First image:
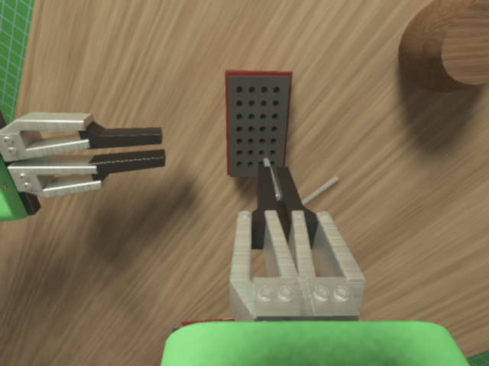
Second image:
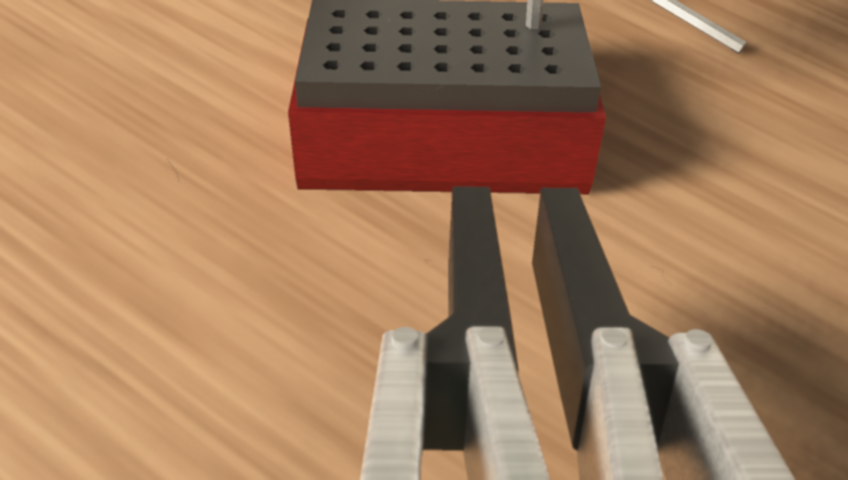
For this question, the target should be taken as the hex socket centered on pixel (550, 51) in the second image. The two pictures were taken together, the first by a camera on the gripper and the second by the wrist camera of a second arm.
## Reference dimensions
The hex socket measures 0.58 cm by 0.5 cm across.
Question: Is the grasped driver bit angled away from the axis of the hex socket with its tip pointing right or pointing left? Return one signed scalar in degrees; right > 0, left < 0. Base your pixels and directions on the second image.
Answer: 2
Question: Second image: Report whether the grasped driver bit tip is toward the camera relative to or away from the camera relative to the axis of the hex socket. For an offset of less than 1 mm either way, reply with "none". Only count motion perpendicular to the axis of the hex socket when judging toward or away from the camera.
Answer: away
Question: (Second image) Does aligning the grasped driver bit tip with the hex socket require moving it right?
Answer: yes
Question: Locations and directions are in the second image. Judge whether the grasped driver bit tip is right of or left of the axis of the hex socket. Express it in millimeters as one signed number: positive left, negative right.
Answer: 6.0
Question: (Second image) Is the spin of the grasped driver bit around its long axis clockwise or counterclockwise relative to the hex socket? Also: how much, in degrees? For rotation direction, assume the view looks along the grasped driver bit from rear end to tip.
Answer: Can't tell exactly from this view: somewhere between 11° clockwise and 17° counterclockwise. A closer look or another angle would help.
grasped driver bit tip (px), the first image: [266, 160]
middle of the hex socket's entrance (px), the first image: [250, 164]
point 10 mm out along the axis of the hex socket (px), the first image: [251, 168]
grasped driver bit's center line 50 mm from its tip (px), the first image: [272, 182]
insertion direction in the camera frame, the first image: [-0.05, -0.45, 0.89]
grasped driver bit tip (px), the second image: [533, 26]
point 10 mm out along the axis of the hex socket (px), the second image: [554, 21]
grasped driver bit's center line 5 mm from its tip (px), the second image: [534, 12]
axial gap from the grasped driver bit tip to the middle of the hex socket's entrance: 0.3 mm
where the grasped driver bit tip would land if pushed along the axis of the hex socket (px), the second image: [533, 26]
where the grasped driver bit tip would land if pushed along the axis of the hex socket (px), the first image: [266, 160]
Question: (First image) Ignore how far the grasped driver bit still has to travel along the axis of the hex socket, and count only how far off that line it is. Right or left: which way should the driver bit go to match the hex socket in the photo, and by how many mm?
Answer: Left, 15.0 mm
